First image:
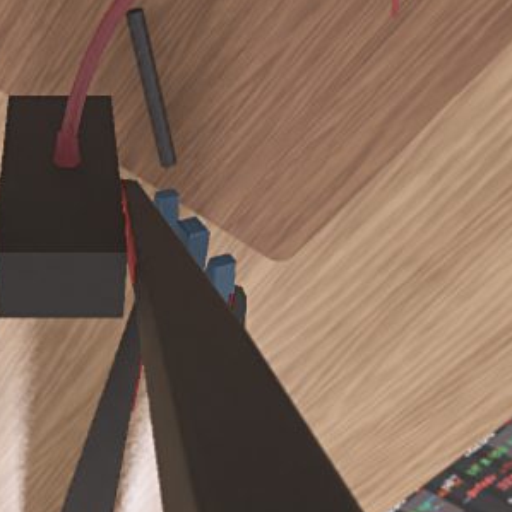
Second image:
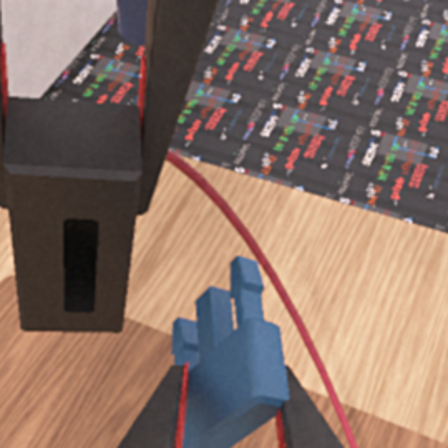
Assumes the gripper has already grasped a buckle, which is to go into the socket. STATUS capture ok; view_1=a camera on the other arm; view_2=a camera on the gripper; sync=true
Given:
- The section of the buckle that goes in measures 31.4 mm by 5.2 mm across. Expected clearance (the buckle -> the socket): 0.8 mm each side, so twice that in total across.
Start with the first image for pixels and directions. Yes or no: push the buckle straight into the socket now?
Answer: No. Roll the buckle 21 degrees counterclockwise, as seen from its rear end. Move the buckle 27 mm left and 7 mm closer to the camera. Then slide it straight in.
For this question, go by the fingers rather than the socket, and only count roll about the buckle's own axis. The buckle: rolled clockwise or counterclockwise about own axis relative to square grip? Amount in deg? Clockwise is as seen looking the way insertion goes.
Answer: clockwise, 31 degrees
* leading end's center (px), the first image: (193, 225)
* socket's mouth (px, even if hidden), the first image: (66, 226)
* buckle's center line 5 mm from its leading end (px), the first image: (190, 242)
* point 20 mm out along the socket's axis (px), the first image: (66, 294)
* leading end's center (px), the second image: (212, 294)
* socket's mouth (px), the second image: (80, 270)
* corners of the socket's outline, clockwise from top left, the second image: (63, 217), (99, 219), (94, 313), (63, 312)
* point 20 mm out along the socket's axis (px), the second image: (80, 356)
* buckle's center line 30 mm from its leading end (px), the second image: (223, 422)
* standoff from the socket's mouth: 3 mm
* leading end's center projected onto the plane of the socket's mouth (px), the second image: (211, 284)
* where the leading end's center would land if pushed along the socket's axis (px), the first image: (194, 215)
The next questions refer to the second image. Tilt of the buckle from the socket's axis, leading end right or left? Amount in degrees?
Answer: right, 1 degree
